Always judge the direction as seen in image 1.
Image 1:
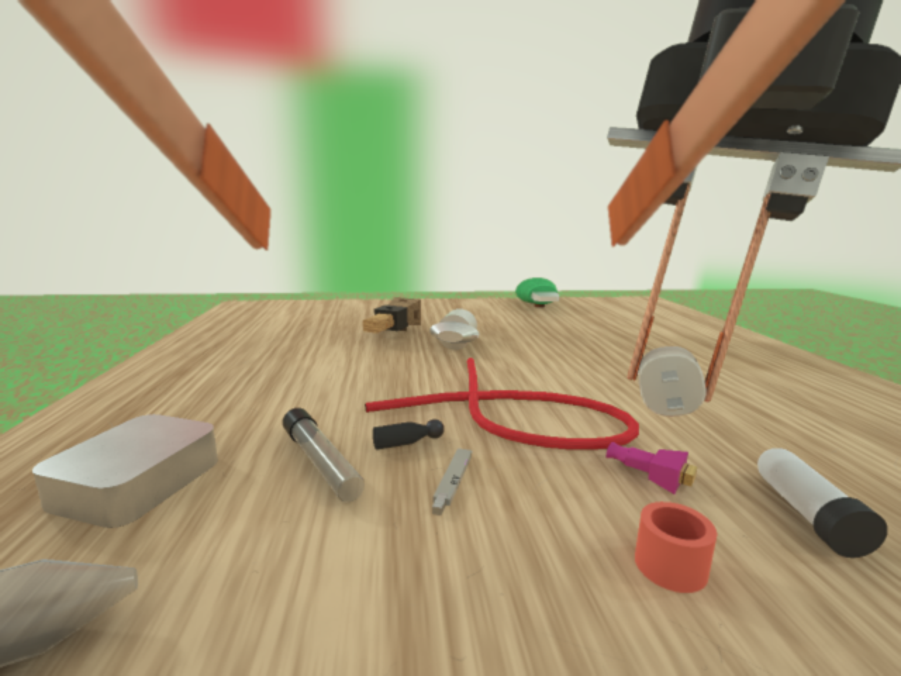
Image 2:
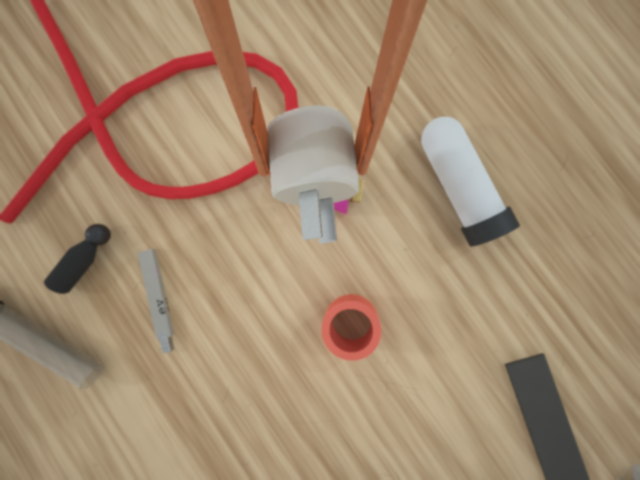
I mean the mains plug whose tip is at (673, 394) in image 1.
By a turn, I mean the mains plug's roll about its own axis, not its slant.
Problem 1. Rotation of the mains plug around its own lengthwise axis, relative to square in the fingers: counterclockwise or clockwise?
counterclockwise
